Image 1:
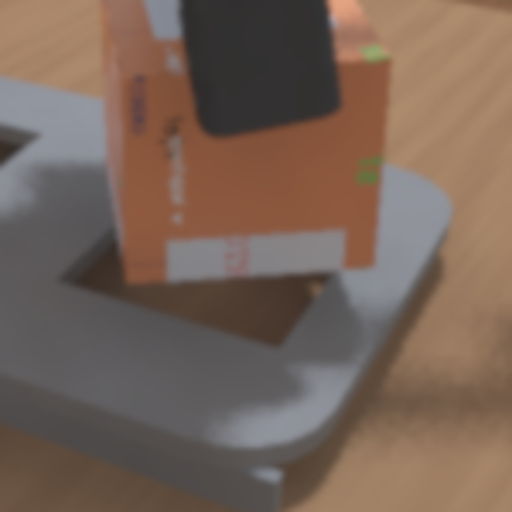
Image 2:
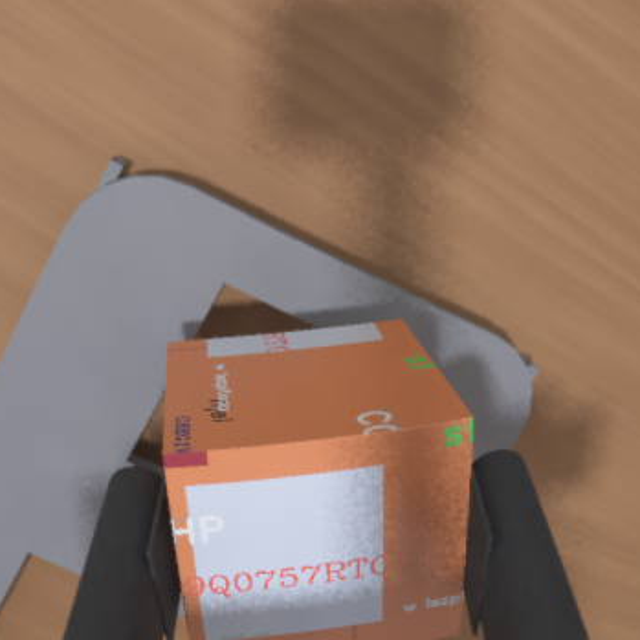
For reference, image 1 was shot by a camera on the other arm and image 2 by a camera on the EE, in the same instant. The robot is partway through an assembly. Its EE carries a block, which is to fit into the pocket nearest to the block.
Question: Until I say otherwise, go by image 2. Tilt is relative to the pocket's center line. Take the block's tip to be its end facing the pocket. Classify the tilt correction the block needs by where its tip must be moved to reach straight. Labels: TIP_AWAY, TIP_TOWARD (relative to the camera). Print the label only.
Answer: TIP_AWAY
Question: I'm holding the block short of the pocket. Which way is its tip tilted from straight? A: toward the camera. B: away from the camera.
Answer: A
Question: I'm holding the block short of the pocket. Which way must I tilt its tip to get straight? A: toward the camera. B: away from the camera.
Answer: B
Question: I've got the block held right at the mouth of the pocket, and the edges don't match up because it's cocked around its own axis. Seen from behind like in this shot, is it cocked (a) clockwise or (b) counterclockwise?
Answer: b
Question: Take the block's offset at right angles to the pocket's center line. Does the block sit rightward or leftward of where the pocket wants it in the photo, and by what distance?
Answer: Rightward, 3.7 mm
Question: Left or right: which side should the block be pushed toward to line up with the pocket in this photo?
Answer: left
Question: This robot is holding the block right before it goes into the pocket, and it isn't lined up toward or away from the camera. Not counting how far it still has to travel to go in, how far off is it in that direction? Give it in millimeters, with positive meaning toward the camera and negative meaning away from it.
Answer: +2.0 mm
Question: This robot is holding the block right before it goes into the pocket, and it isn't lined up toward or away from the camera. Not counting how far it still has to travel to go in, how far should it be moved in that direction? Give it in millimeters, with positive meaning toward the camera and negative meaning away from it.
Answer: -2.0 mm
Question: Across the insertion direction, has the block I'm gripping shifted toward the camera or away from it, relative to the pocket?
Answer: It has shifted toward the camera.
